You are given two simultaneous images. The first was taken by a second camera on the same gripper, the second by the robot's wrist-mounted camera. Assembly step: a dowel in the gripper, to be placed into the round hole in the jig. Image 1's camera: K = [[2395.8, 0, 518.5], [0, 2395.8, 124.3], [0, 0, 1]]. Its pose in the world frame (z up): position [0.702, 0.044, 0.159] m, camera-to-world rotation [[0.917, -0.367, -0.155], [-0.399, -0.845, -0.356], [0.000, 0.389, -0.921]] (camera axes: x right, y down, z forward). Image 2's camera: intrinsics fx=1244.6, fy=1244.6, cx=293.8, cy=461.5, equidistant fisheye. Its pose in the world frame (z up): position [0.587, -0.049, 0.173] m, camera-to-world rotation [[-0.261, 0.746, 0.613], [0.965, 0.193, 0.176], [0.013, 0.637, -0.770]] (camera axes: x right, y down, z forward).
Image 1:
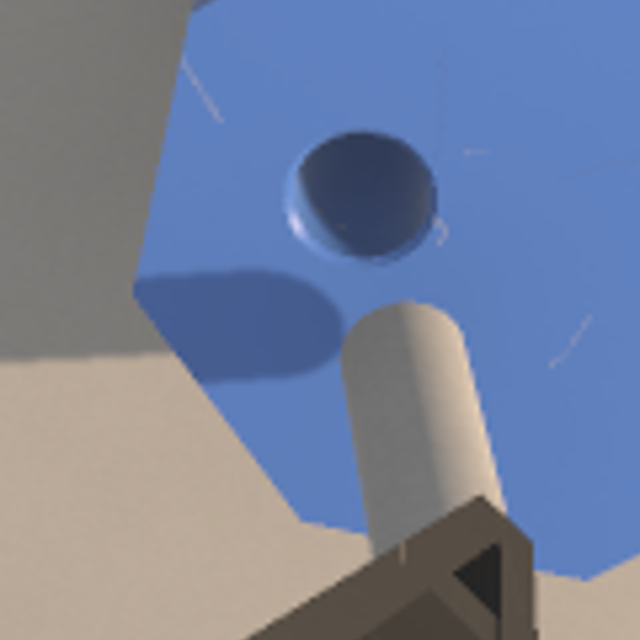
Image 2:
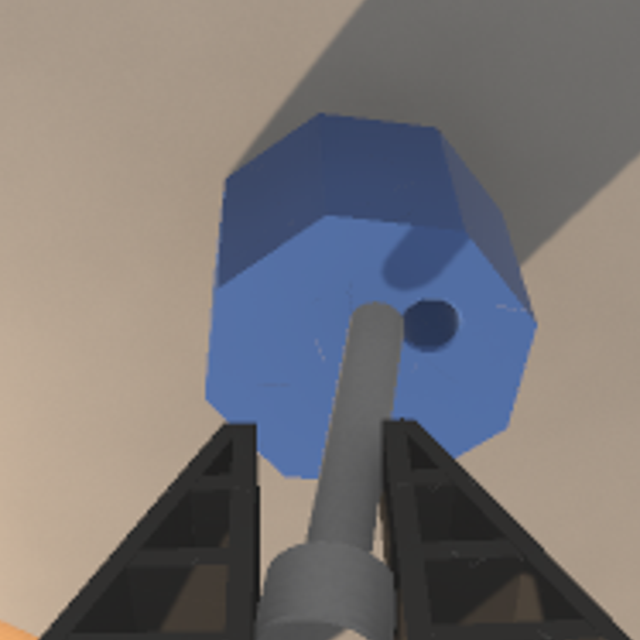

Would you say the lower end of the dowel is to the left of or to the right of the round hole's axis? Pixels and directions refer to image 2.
Left
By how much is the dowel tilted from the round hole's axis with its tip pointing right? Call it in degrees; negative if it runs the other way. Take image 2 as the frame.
10
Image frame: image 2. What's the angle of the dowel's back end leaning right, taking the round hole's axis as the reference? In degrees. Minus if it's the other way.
-10
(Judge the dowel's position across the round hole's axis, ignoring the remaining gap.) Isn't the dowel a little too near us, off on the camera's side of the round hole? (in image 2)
Yes
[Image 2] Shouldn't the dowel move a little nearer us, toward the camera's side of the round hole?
No
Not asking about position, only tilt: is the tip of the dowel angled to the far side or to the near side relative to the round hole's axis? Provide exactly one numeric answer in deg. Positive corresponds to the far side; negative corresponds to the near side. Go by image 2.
-2
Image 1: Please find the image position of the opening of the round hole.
(360, 199)
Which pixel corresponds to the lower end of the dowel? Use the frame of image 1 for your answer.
(402, 355)
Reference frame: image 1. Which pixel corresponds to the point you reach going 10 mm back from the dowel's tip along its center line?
(423, 456)
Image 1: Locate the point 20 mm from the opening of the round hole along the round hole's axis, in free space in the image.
(336, 365)
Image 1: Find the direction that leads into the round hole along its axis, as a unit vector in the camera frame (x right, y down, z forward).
[0.00, -0.39, 0.92]
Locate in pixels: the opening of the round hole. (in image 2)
(430, 325)
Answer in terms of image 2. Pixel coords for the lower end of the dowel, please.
(377, 324)
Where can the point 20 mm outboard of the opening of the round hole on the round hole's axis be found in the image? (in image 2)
(447, 415)
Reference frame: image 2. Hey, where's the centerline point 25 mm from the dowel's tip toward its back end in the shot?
(355, 453)
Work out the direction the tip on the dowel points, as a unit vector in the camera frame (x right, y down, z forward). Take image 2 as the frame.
[0.15, -0.68, 0.72]
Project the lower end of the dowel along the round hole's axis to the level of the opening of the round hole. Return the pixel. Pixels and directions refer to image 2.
(375, 306)
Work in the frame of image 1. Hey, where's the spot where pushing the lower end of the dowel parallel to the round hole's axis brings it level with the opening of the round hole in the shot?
(405, 320)
